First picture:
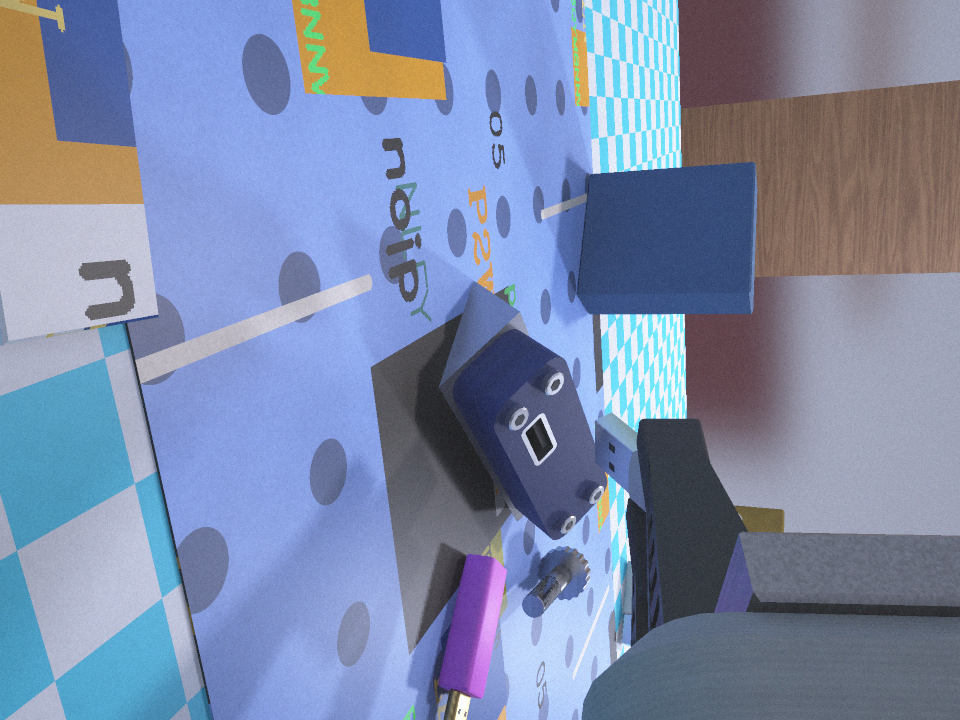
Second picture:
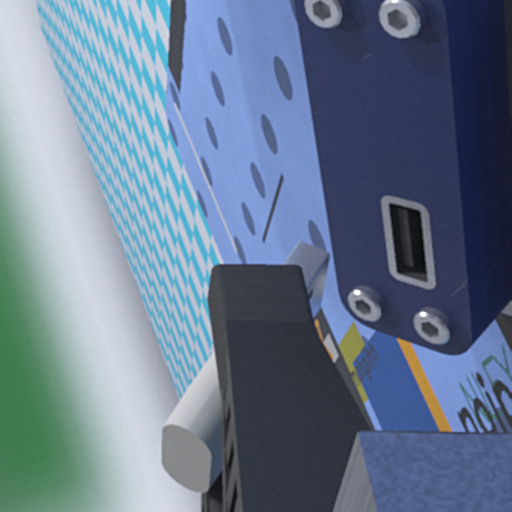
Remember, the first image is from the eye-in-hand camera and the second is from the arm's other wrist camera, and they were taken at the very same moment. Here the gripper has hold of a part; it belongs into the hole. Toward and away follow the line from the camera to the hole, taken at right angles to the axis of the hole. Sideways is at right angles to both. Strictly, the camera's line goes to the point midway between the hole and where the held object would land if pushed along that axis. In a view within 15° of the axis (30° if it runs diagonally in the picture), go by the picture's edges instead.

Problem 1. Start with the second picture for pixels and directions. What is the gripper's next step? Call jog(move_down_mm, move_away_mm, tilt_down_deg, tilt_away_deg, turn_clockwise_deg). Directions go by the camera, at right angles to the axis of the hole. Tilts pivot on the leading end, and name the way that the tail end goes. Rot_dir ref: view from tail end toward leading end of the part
jog(6.1, -5.8, -9, 0, -18)
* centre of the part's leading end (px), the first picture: [602, 437]
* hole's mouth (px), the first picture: [539, 440]
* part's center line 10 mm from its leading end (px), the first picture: [634, 465]
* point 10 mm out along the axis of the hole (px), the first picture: [573, 465]
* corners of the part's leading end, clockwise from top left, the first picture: [593, 420], [611, 411], [611, 453], [594, 462]
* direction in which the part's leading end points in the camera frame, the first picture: [-0.52, -0.47, 0.71]
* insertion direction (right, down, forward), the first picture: [-0.64, -0.45, 0.61]
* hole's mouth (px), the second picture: [408, 242]
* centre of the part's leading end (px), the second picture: [310, 273]
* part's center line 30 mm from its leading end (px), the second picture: [202, 433]
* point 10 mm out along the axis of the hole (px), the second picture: [368, 283]
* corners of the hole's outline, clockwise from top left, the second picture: [388, 201], [421, 210], [428, 283], [396, 273]
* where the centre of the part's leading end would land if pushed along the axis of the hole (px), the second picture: [354, 231]
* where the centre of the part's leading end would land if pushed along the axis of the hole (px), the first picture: [565, 411]
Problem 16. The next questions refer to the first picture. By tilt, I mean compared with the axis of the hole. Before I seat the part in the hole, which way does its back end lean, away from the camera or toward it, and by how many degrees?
Toward the camera, by 8 degrees.
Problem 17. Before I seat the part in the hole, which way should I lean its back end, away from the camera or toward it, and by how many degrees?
Away from the camera, by 8 degrees.
